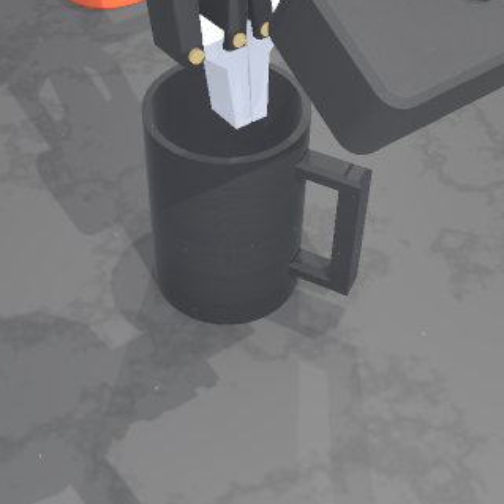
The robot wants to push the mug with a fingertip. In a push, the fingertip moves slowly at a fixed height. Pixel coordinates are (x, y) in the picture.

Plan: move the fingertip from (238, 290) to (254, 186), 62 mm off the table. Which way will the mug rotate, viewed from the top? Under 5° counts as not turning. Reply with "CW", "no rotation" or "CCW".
CCW
